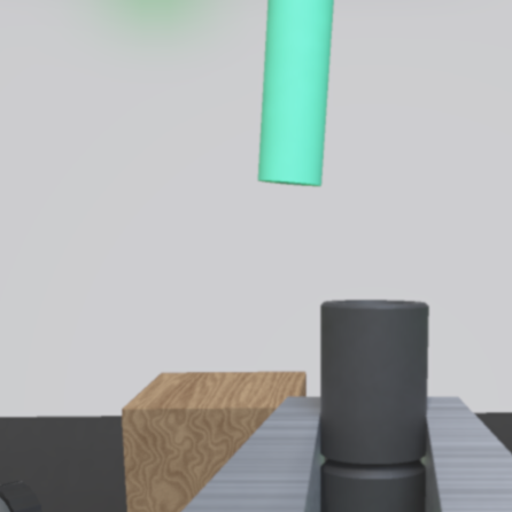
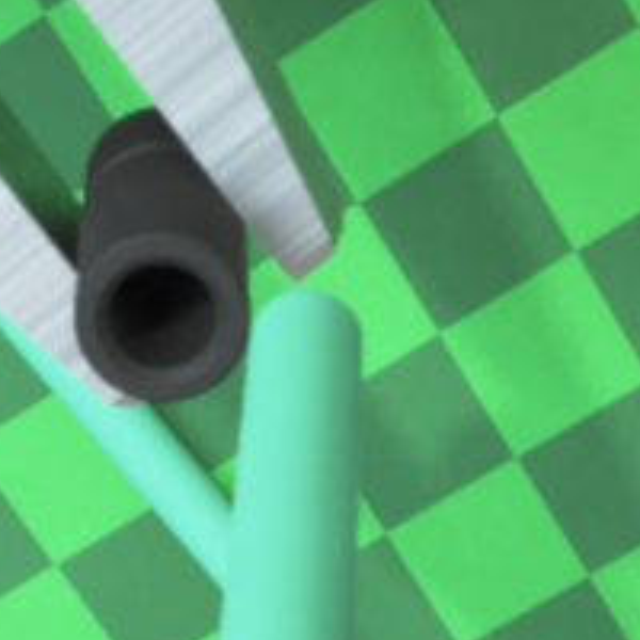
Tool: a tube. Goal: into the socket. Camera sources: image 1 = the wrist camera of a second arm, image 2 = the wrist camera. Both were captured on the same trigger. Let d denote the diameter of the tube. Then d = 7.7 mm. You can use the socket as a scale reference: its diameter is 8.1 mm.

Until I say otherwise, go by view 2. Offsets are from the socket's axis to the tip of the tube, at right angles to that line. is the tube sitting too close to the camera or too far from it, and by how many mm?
too close to the camera, 3.7 mm
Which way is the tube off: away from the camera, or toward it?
toward
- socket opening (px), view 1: (374, 302)
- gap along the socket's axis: 14.0 mm
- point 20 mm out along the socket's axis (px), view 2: (160, 435)
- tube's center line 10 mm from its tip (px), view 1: (295, 97)
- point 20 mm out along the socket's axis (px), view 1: (376, 129)
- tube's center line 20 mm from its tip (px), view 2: (298, 476)
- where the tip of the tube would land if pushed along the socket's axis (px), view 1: (290, 300)
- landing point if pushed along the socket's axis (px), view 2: (300, 266)
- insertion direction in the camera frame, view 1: [-0.01, 0.99, 0.16]
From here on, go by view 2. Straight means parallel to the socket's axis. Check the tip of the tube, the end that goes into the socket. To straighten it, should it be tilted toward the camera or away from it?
Away from it
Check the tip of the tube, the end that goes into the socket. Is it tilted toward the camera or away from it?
Toward the camera
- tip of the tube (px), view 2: (307, 342)
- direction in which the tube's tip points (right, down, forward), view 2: [0.04, -0.60, 0.80]
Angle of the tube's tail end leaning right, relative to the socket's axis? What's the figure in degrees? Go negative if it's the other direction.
-3.6
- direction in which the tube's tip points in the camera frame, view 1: [-0.08, 0.98, 0.17]
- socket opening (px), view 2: (162, 321)
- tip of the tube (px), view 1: (289, 183)
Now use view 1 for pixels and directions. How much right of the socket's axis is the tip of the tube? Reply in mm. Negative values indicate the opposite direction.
-10.2
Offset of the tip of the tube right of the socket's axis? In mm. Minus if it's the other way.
-10.2
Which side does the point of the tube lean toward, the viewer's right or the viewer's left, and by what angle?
The viewer's left, 3.9°
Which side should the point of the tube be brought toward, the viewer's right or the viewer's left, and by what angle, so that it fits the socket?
The viewer's right, 3.9°
